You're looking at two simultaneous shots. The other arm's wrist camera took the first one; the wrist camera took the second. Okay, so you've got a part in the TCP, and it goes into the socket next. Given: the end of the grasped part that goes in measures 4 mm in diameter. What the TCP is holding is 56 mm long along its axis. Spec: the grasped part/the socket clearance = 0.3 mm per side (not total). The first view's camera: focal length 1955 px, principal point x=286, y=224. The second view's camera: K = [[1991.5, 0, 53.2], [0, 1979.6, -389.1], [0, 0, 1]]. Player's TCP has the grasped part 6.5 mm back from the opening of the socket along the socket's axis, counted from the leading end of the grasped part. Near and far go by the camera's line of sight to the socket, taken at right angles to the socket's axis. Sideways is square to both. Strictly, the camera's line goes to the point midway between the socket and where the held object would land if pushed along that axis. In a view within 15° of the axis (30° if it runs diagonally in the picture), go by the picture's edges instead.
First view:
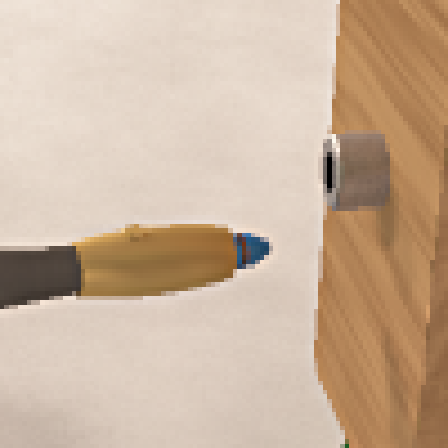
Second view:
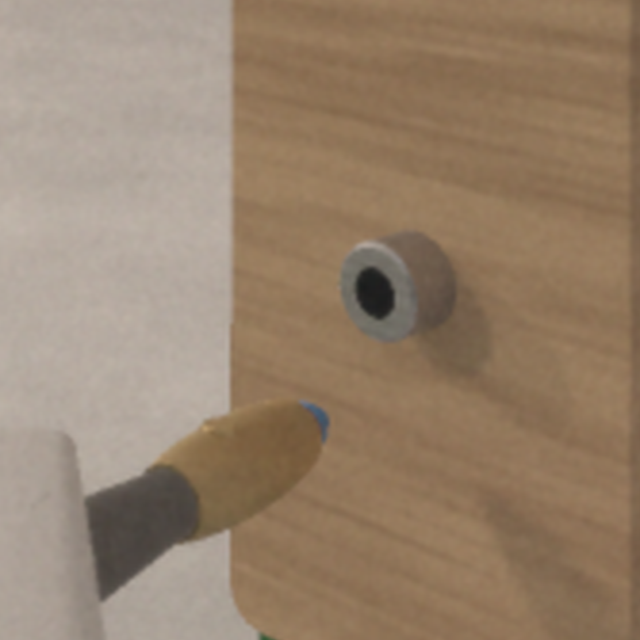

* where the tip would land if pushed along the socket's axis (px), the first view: x=322, y=245

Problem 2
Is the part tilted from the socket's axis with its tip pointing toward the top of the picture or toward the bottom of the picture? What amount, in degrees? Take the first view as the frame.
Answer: up, 4 degrees
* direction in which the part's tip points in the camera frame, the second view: [0.61, 0.04, 0.79]
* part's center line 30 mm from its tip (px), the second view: x=119, y=531
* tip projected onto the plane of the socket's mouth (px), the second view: x=368, y=399
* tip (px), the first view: x=267, y=247
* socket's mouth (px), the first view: x=329, y=172
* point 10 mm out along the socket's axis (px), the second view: x=300, y=317
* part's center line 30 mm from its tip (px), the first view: x=16, y=276

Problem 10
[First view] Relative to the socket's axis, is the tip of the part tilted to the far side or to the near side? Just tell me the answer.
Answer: far side

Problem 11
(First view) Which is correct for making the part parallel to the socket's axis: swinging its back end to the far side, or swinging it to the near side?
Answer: far side
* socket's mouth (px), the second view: x=374, y=293
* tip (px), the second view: x=320, y=418

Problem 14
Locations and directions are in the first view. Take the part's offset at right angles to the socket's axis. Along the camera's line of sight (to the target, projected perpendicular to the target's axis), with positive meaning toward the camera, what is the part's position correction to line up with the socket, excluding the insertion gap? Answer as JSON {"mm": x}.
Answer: {"mm": 4.8}
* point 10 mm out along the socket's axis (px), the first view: x=243, y=175
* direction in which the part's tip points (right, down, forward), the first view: [0.92, -0.10, 0.38]

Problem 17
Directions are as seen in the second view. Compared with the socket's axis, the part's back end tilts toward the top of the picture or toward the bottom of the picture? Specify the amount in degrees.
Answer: down, 4 degrees
